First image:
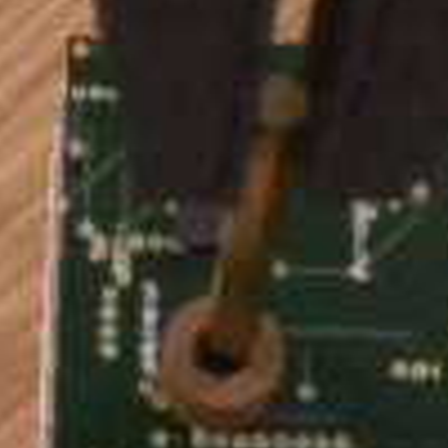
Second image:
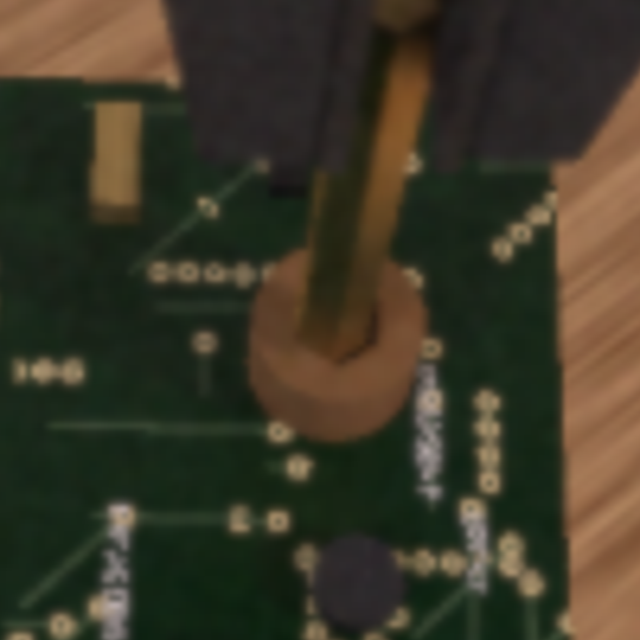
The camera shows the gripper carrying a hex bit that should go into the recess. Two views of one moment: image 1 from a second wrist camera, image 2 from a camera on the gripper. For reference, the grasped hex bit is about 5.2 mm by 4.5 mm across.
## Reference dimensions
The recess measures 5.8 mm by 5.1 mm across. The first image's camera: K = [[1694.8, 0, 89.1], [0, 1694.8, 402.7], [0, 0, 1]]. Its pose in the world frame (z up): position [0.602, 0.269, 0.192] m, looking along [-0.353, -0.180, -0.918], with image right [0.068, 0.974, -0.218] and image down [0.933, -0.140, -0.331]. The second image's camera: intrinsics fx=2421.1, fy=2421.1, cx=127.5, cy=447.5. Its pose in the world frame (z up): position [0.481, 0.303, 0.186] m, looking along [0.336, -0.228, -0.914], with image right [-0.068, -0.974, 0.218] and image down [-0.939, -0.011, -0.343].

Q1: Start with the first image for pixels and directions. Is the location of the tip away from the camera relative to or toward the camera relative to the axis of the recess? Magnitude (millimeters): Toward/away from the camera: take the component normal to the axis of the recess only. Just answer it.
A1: away, 1.2 mm
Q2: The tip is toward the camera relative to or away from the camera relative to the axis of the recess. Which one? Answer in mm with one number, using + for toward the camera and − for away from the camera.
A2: -1.2
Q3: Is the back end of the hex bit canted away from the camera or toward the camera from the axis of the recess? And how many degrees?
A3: away, 1°
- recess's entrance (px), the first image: [222, 350]
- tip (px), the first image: [231, 334]
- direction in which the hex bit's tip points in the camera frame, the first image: [0.00, 0.35, 0.94]
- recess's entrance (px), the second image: [339, 320]
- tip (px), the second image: [330, 328]
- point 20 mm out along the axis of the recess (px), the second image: [368, 181]
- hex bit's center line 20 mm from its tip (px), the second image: [357, 192]
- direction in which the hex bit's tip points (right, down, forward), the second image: [0.00, 0.35, 0.94]
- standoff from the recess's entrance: 1.2 mm
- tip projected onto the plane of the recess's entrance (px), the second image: [328, 336]
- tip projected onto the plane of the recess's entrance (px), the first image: [230, 339]
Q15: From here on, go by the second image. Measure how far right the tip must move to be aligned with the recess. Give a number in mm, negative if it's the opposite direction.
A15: 0.5
